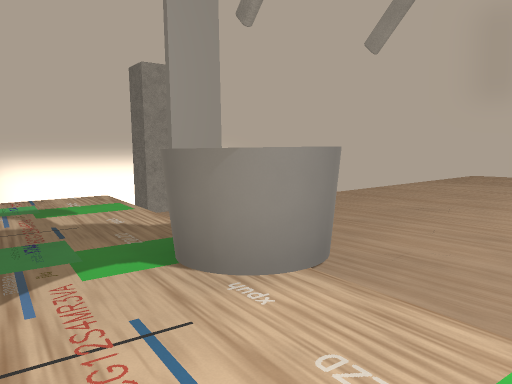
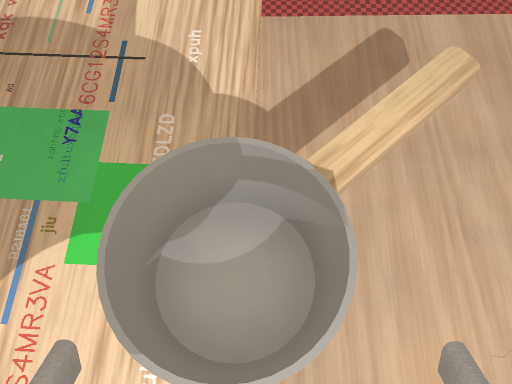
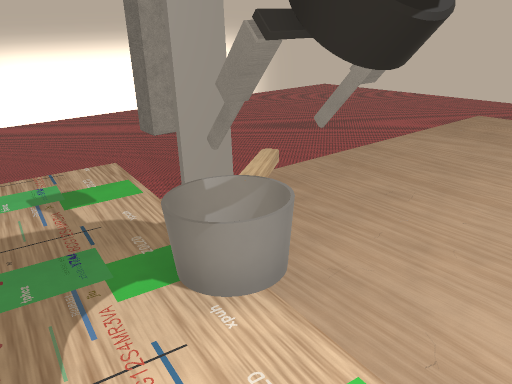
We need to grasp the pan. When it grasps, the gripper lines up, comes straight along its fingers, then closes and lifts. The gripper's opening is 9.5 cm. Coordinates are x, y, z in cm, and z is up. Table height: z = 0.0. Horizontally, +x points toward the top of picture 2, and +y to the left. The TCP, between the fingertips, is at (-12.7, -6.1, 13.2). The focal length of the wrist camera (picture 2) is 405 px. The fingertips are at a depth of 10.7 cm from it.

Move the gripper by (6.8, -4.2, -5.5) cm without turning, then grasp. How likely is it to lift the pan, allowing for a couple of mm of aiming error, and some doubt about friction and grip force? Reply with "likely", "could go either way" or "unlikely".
unlikely

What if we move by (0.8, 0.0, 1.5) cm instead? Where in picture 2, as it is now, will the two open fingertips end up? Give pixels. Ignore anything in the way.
(58, 319) and (457, 321)

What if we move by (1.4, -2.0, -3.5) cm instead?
(183, 312) and (448, 313)

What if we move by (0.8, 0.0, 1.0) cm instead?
(69, 318) and (449, 320)

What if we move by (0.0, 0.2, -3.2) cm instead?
(114, 355) and (394, 356)
